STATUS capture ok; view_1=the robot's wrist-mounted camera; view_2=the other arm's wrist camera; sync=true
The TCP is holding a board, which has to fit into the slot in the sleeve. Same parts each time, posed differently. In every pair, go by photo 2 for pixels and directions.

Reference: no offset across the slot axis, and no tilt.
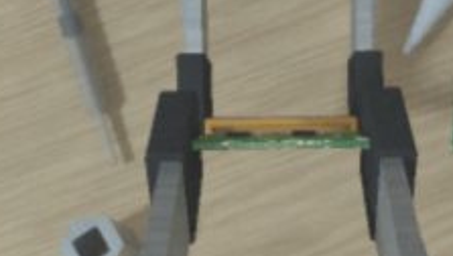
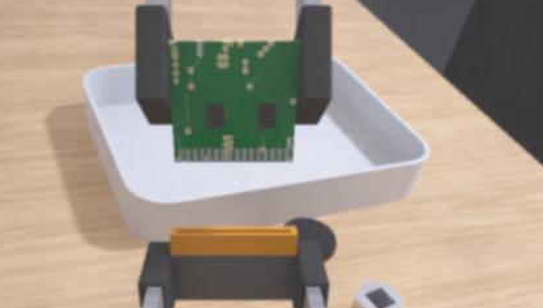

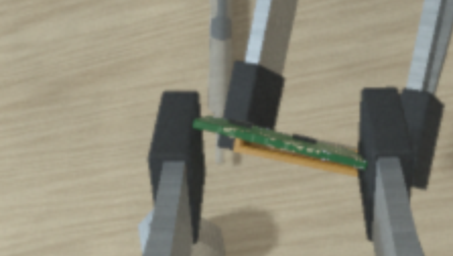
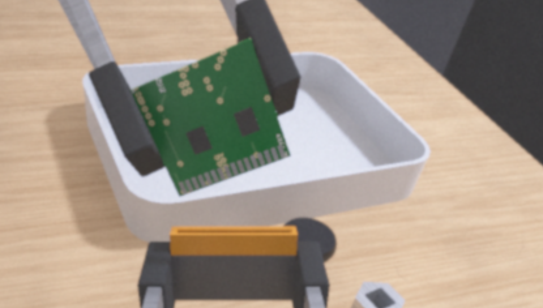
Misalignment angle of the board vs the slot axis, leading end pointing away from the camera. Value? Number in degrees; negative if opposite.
-1

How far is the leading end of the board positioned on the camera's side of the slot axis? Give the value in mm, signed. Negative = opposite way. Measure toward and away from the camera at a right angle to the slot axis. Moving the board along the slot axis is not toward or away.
4.0

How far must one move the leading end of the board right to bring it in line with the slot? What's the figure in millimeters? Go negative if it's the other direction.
-0.1

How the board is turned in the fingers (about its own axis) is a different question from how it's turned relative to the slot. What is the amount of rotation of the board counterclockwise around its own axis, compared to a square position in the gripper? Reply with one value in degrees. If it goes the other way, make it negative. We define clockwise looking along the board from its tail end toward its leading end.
-15

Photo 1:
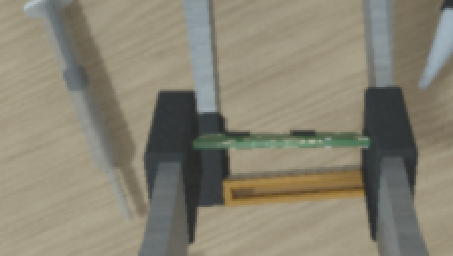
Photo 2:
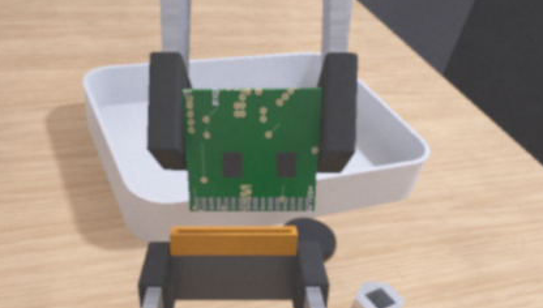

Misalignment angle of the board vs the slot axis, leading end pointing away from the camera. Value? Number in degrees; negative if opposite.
0

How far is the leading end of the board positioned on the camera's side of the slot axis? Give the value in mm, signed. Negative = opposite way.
13.8

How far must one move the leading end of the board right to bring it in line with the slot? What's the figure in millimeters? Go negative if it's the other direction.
-5.2

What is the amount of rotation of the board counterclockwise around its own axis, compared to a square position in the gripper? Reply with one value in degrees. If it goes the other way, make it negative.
0

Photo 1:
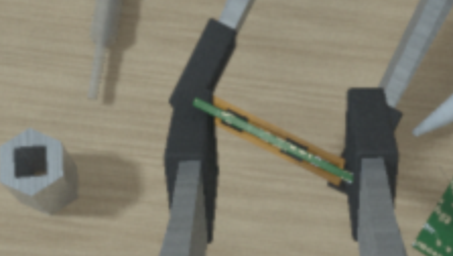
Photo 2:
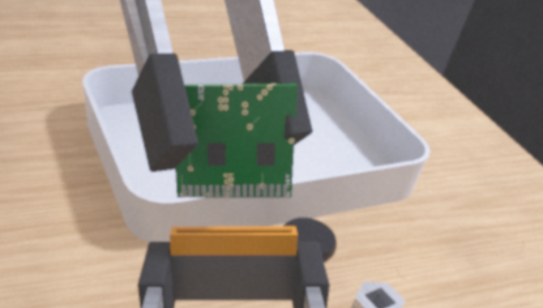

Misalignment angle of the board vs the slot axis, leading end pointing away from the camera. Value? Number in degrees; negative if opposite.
0

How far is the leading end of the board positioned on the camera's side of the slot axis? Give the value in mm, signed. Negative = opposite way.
0.0

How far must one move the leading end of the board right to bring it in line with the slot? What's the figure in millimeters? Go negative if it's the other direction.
-0.2

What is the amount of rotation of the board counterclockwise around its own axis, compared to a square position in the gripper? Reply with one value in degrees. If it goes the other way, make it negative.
-27
